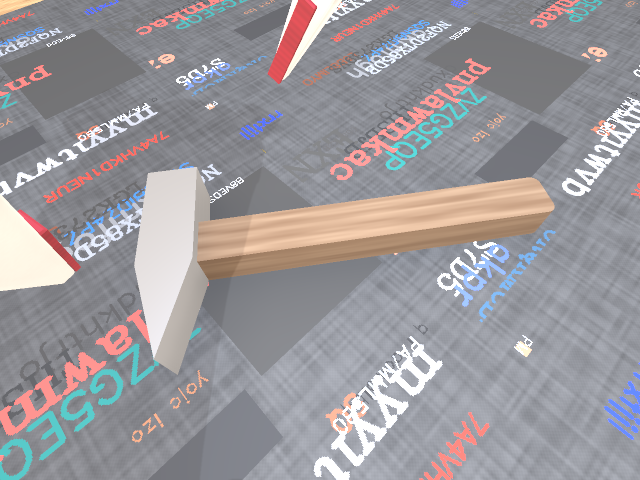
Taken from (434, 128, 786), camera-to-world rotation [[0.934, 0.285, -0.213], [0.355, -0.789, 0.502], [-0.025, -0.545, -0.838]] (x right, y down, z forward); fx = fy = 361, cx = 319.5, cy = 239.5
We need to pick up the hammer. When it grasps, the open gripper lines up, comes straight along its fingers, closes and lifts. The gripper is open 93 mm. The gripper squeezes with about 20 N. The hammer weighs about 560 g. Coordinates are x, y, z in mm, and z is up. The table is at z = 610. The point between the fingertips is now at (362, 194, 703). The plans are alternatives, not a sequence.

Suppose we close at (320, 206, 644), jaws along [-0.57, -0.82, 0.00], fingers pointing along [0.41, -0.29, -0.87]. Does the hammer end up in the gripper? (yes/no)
no

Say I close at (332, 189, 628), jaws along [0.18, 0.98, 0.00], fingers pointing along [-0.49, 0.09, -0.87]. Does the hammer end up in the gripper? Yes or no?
No
